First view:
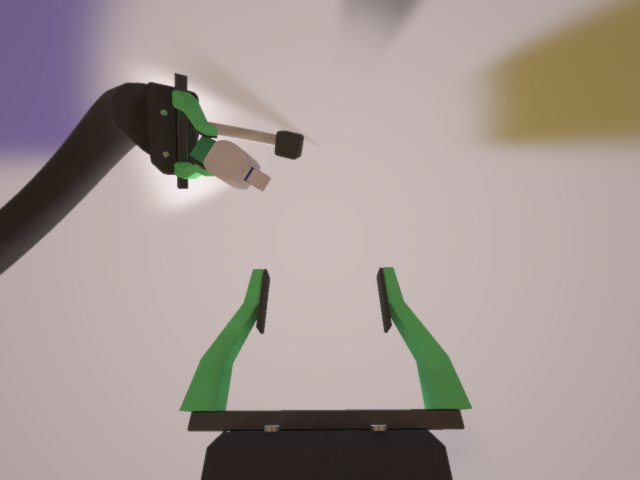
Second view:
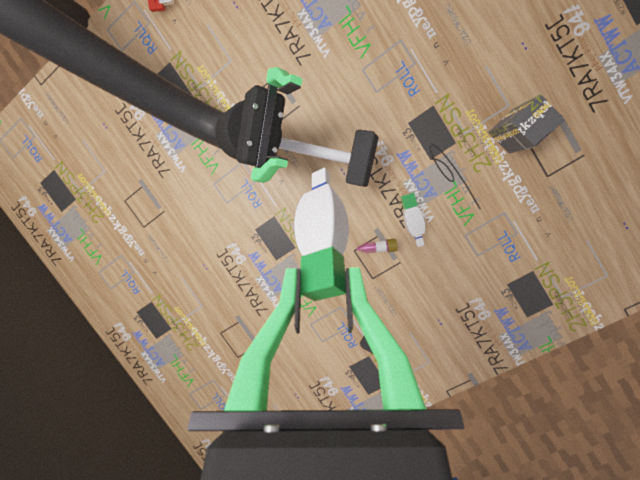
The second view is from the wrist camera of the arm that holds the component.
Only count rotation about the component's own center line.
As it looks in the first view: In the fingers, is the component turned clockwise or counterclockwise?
Clockwise
